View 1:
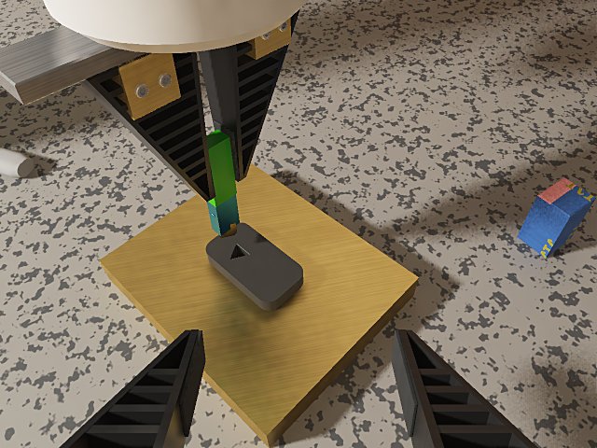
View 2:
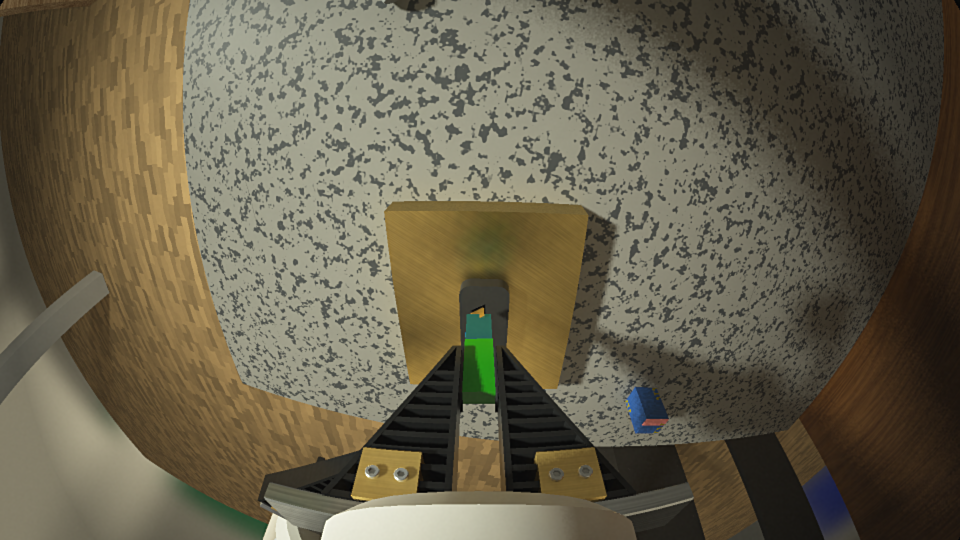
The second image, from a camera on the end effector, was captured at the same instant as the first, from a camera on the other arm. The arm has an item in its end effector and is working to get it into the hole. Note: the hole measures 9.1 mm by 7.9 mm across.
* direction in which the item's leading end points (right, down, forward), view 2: [0.00, -0.48, 0.88]
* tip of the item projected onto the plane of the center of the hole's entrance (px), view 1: (230, 246)

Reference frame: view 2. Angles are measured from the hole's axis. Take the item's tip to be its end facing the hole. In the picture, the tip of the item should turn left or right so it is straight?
right

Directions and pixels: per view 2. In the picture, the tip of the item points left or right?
left
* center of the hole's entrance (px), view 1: (238, 252)
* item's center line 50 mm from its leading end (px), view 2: (478, 389)
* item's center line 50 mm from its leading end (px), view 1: (213, 148)
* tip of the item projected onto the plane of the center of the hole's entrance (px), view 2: (479, 302)

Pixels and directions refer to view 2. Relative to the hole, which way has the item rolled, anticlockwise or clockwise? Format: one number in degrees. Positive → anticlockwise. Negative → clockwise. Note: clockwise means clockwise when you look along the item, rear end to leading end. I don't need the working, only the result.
1

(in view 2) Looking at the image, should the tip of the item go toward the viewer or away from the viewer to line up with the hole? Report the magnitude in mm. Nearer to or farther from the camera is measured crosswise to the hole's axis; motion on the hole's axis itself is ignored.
away, 5.8 mm

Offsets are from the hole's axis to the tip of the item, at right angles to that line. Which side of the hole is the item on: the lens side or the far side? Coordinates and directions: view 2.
the lens side
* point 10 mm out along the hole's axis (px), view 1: (236, 239)
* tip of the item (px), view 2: (478, 312)

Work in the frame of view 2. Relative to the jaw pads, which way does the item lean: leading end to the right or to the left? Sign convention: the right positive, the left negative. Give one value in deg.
0
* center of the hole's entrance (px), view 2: (480, 311)
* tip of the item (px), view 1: (227, 233)

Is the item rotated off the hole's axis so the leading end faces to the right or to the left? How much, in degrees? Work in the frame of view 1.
left, 2°

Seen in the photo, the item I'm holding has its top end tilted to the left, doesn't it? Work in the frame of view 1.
No
